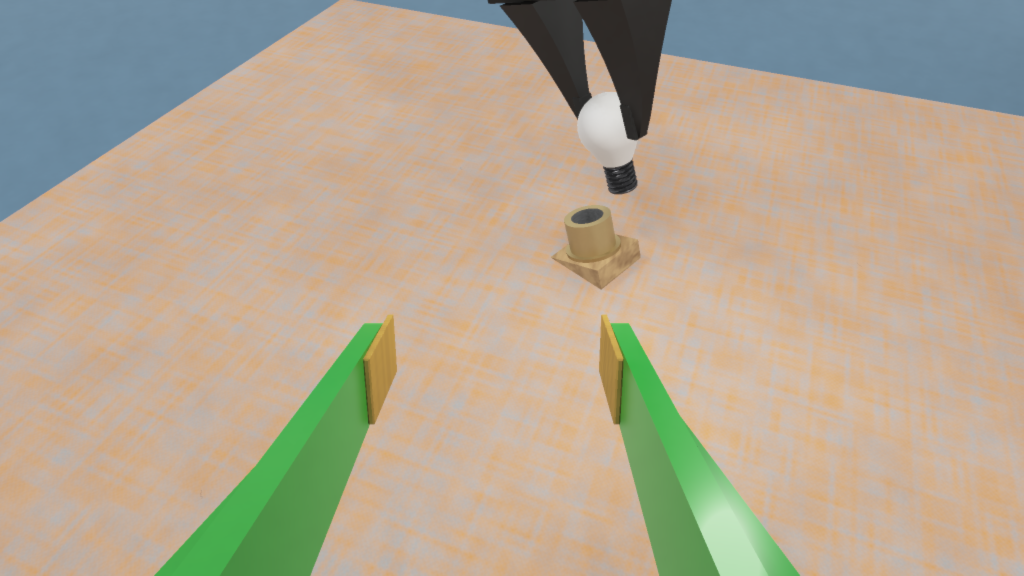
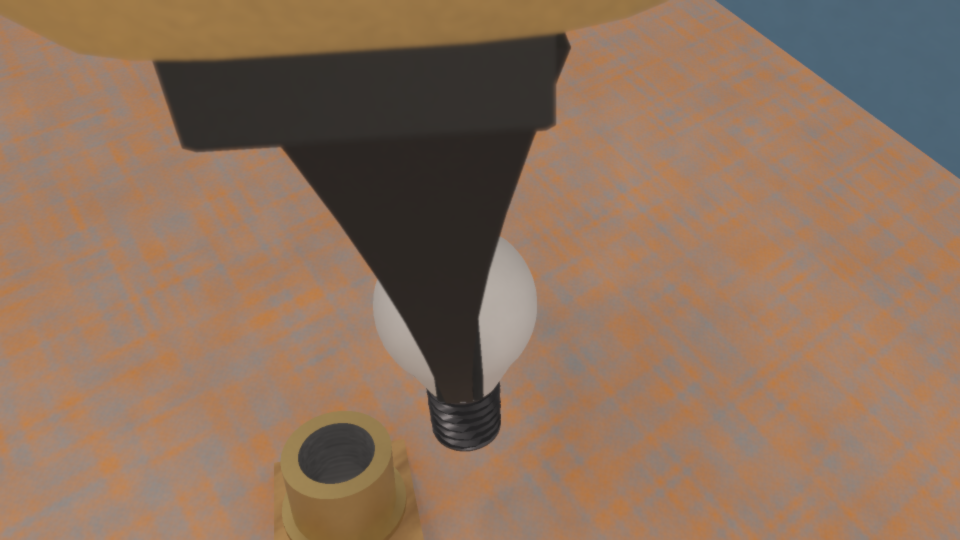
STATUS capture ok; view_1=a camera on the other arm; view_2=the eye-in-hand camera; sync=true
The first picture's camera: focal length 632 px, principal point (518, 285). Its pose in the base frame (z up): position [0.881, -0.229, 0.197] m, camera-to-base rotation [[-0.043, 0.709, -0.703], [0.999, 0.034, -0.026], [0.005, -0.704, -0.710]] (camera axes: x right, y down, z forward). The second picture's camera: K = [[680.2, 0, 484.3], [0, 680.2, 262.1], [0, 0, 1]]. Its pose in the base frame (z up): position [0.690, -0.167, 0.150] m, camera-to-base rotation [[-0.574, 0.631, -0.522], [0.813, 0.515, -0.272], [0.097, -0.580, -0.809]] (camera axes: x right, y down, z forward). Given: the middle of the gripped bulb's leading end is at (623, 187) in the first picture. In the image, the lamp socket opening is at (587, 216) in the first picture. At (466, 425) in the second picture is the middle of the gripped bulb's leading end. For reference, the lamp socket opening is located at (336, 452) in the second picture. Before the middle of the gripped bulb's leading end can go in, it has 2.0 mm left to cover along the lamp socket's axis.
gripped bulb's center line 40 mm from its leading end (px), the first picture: (604, 105)
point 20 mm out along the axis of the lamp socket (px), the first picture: (578, 174)
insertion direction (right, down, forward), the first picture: [0.23, 0.83, 0.51]
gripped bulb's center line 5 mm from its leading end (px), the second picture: (465, 407)
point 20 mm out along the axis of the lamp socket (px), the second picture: (324, 377)
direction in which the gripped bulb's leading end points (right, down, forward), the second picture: [0.05, 0.81, 0.58]
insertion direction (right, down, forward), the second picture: [-0.02, 0.82, 0.58]
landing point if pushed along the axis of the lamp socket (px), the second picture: (466, 431)
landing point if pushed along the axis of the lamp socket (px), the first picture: (623, 191)
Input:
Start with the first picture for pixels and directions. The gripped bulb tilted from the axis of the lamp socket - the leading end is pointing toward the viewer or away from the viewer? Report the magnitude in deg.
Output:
away, 2 deg
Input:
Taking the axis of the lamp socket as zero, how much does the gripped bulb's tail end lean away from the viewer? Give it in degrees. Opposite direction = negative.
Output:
-2
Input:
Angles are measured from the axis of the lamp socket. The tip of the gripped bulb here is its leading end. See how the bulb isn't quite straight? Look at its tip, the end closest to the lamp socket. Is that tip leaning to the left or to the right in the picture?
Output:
Right
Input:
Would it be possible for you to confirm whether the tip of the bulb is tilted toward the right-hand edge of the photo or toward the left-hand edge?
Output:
It is tilted toward the right-hand edge.
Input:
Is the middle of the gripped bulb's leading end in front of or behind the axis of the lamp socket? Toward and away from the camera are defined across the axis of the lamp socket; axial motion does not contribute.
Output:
behind
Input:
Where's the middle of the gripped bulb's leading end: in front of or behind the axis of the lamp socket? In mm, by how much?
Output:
behind, 18 mm
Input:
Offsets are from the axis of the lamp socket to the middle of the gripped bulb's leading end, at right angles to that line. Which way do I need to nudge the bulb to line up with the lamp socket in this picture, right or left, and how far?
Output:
Left, 18 mm
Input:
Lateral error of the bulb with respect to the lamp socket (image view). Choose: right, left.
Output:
Right
